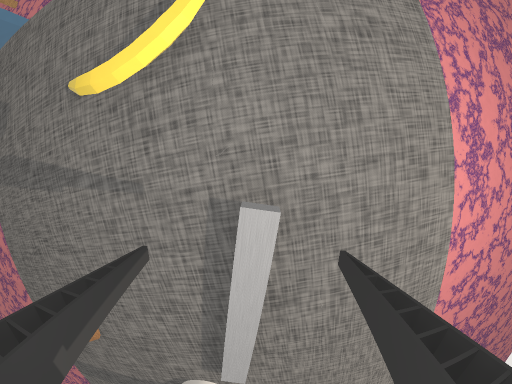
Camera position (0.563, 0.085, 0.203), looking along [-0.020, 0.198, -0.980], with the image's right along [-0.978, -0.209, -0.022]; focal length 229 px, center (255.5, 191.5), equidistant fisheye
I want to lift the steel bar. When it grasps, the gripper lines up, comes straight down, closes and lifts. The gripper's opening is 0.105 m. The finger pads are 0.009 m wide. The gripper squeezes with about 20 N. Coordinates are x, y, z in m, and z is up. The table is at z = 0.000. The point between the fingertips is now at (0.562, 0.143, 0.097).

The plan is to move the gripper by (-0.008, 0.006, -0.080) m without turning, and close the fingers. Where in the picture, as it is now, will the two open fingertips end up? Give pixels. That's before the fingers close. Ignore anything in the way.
(197, 221) and (316, 223)

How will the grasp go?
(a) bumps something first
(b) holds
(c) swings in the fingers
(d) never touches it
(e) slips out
c

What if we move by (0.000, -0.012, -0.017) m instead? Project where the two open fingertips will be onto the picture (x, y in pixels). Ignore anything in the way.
(161, 223) and (336, 226)

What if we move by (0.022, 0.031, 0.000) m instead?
(118, 282) and (284, 297)

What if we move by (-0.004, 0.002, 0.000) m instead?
(154, 257) and (344, 262)

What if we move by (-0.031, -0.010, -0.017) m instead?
(209, 239) and (378, 237)

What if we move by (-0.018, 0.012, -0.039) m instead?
(193, 249) and (338, 250)

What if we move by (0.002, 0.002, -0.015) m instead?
(155, 244) and (326, 248)

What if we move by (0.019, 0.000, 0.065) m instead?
(44, 305) and (344, 350)

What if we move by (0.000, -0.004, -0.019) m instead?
(161, 235) and (331, 238)
